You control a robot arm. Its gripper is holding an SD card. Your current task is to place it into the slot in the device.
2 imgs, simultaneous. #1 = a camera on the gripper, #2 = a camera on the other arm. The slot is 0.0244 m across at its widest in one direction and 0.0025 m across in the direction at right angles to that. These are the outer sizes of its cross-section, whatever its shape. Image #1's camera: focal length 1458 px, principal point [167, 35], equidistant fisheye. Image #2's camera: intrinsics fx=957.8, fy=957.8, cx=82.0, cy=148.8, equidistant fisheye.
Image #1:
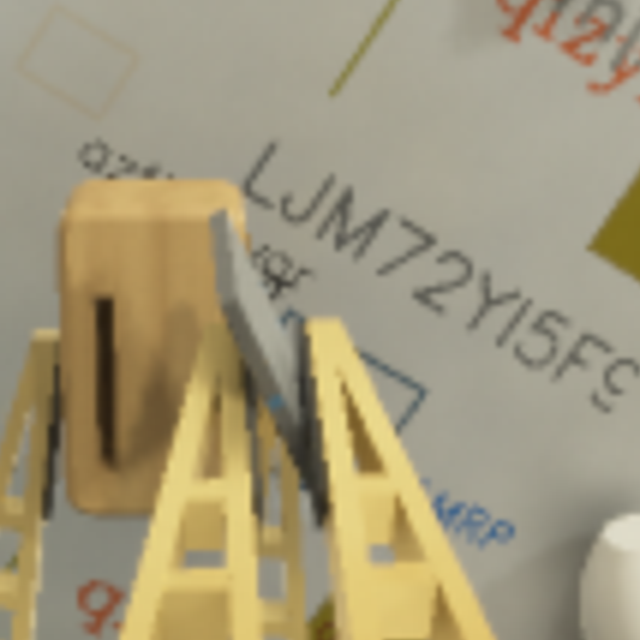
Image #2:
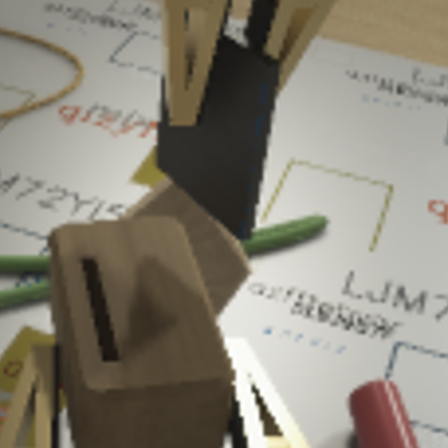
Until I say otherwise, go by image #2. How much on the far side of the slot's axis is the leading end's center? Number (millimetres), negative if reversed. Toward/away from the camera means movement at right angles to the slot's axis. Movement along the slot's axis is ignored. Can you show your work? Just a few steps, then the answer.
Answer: Image #2: leading end at [201, 201], slot at [99, 306]
Image #1: leading end at [258, 298], slot at [106, 386]
Let g be the gap along the axis, d the offset away from image #2's camera, and s the offset to the right in image #2
s ≈ 15.2 mm
In image #2 it looks 17.4 mm out along the axis: 0.75 g + 0.66 d - 0.05 s = 17.4
In image #1 it looks -13.4 mm out along the axis: 0.35 g - 0.93 d + 0.04 s = -13.4
Solving: g = 8.2 mm, d = 18.2 mm
=> 18.2
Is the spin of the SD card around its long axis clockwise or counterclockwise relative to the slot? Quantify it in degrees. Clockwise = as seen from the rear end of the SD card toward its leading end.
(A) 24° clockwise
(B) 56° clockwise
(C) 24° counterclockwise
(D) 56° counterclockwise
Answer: C
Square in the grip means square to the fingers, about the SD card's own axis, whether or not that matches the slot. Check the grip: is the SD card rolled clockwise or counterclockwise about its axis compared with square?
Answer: counterclockwise
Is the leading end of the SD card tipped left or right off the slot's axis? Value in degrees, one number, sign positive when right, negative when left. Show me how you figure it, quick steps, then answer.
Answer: Leading end at [201, 201]
20 mm back along its center line: [214, 97]
If it were straight, that would be at [210, 94]
The difference has a component of 3.7 px right
At about 6.53 px/mm, that's 3.7 / 6.53 = 0.6 mm
Its rear end leans asin(0.6 / 20) = 2° that way, so its leading end points left
=> -2
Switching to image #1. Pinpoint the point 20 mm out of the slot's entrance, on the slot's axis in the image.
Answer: [95, 446]
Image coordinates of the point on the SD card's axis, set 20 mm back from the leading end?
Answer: [269, 360]
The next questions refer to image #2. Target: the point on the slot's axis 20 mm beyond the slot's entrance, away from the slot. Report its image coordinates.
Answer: [101, 200]
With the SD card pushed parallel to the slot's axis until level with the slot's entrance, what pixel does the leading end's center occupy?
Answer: [197, 240]
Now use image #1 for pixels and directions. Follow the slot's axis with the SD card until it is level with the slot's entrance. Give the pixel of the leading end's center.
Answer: [255, 279]
